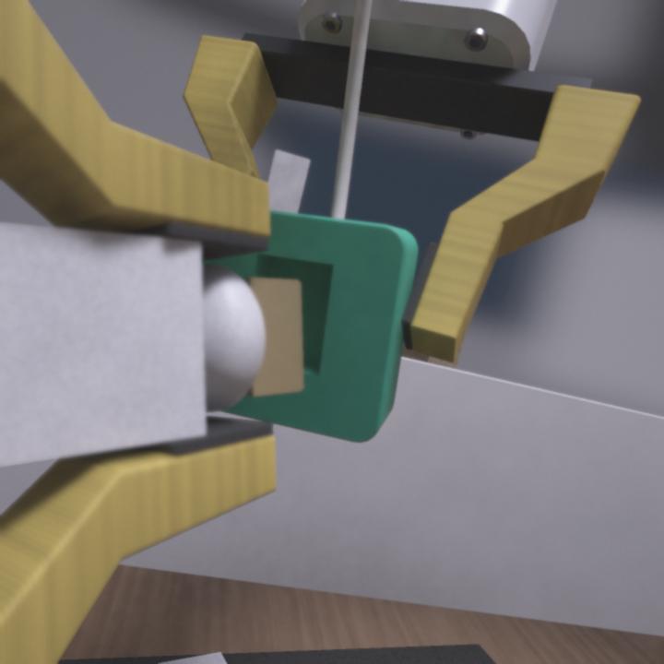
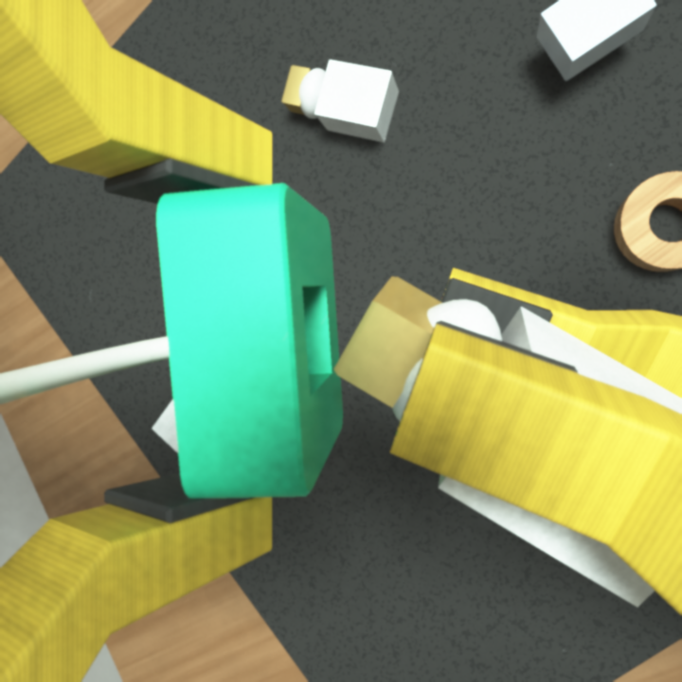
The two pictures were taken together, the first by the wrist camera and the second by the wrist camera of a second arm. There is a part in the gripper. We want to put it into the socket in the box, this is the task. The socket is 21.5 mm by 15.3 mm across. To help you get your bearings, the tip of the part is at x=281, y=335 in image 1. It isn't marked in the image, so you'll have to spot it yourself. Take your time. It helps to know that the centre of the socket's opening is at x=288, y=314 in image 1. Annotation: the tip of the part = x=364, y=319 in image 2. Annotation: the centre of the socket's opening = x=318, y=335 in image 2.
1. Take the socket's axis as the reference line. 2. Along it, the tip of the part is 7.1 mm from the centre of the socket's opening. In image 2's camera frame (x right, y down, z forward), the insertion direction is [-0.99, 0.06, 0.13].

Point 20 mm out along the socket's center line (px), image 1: x=243, y=328
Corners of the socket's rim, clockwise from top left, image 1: x=257, y=253, x=333, y=264, x=319, y=376, x=245, y=361
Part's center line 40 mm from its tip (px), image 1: x=33, y=342
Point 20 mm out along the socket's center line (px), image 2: x=449, y=327
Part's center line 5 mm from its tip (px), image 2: x=392, y=335
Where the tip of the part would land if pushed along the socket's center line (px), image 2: x=320, y=322
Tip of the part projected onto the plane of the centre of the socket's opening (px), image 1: x=295, y=330
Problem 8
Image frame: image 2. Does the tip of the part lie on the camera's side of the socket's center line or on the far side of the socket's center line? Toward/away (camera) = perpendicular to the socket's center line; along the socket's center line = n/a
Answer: Far side
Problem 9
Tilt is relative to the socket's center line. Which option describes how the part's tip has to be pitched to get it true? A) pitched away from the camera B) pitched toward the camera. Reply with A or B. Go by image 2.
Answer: A
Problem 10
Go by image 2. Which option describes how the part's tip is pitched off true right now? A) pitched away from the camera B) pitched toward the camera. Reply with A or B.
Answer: B
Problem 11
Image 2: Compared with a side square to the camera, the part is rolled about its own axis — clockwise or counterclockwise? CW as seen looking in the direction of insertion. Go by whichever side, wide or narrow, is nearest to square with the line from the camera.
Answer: Counterclockwise
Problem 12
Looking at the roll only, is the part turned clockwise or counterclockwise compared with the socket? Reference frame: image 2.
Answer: Counterclockwise
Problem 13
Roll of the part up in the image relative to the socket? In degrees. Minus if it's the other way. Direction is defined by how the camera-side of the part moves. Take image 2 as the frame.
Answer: -14
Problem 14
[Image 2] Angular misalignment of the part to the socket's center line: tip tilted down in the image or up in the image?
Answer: Up
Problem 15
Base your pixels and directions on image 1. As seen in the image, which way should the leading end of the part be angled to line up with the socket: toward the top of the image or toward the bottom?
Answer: top
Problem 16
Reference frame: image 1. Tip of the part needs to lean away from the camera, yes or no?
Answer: Yes
